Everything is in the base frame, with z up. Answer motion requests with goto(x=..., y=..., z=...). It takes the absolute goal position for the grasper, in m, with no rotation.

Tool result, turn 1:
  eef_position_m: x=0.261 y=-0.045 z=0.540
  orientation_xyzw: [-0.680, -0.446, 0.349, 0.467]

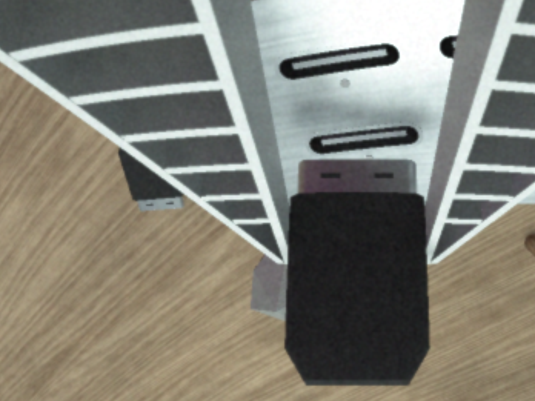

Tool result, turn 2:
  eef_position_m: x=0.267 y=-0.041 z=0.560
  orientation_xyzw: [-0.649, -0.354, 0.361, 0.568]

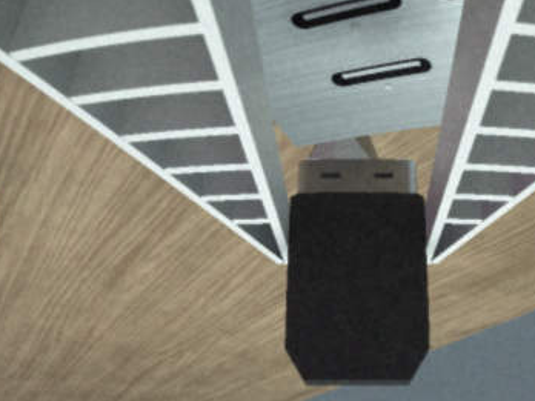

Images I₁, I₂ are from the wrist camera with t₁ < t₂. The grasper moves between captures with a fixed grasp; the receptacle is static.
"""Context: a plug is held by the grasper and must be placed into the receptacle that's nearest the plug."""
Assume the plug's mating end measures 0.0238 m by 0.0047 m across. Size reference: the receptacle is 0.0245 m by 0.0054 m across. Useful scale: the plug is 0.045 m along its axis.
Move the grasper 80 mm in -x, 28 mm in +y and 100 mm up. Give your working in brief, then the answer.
Now at x=0.267 y=-0.041 z=0.560
Move by x=-0.080 y=0.028 z=0.100
x: 0.267 - 0.080 = 0.187
y: -0.041 + 0.028 = -0.013
z: 0.560 + 0.100 = 0.660
Answer: goto(x=0.187, y=-0.013, z=0.660)

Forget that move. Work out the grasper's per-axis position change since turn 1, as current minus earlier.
x=0.006 y=0.004 z=0.020
